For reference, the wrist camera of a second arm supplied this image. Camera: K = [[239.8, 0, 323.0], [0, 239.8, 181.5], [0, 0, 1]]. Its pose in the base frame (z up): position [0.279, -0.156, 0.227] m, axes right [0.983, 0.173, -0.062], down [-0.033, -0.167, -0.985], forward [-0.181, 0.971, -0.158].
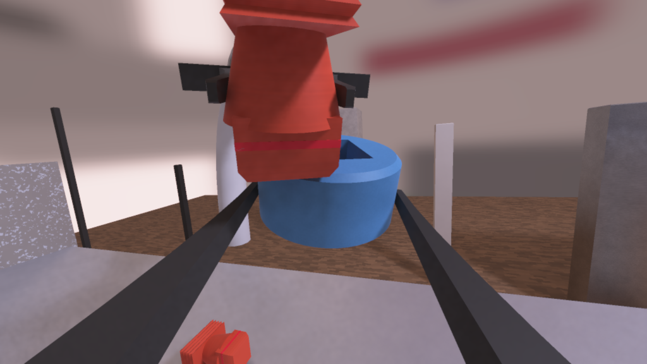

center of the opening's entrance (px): (328, 148)
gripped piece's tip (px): (285, 164)
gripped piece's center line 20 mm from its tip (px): (283, 105)
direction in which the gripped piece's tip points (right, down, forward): [-0.05, 0.90, 0.43]
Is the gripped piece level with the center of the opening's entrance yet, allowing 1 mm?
yes
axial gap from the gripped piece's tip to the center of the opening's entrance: 0.6 mm
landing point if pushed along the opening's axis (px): (285, 166)
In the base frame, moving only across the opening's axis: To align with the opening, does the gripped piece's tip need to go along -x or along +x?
+x
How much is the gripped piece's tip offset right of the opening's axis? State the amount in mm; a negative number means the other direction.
-16.7
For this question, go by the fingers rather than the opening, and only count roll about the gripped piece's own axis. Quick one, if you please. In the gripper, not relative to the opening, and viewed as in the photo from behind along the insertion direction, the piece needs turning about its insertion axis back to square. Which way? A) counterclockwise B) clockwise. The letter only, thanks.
B
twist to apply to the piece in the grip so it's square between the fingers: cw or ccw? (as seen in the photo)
cw
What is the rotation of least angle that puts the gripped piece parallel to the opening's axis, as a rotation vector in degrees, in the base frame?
[-2, 0, 0]
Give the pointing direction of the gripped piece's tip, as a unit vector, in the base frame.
[-0.16, 0.26, -0.95]
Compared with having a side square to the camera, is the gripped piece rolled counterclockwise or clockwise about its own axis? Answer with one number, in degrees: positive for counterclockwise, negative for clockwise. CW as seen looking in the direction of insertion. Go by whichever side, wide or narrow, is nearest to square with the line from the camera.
6
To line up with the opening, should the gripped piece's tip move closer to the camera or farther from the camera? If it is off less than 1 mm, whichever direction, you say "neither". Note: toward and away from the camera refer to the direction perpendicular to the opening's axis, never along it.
farther
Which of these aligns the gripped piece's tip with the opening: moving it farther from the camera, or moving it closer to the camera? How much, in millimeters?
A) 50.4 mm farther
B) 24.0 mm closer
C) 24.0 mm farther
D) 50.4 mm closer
C
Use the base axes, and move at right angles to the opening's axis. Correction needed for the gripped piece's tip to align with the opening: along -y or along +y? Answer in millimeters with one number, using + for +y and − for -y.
26.5
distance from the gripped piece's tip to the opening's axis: 29.2 mm
